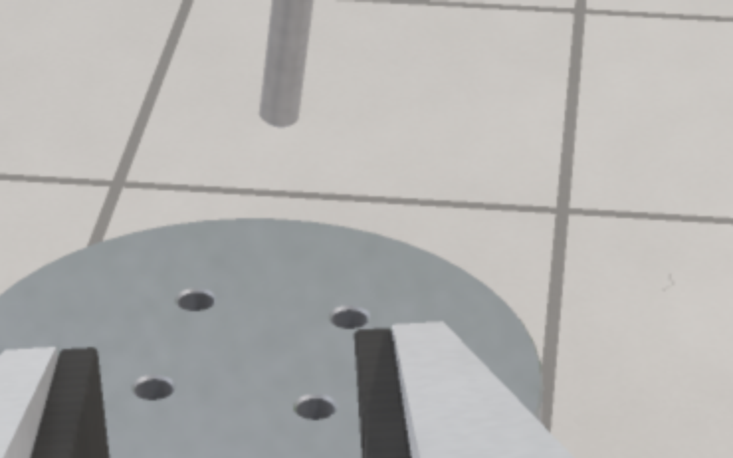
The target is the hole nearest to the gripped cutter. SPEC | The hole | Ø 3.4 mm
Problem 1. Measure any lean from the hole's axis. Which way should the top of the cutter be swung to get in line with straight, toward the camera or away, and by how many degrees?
Away from the camera, 5°

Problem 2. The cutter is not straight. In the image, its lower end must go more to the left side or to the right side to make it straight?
right

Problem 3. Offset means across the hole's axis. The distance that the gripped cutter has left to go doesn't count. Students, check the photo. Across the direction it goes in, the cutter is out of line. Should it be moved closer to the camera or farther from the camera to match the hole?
Farther

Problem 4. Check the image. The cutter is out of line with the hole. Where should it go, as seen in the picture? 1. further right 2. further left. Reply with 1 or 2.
1

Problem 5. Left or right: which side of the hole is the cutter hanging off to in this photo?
left

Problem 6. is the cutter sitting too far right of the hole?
no
